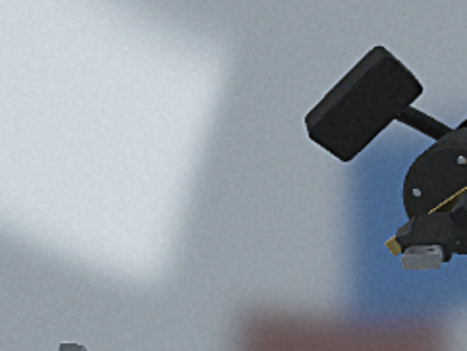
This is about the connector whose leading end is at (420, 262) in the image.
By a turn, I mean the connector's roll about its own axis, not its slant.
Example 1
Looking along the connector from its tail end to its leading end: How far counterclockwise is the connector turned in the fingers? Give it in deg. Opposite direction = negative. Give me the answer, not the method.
31
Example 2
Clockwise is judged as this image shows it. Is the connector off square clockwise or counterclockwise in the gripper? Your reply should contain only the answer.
Clockwise
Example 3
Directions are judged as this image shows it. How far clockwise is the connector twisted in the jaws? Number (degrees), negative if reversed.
31
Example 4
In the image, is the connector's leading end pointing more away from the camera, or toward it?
Toward
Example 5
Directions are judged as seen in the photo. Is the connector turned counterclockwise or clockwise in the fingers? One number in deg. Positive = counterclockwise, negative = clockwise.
-31
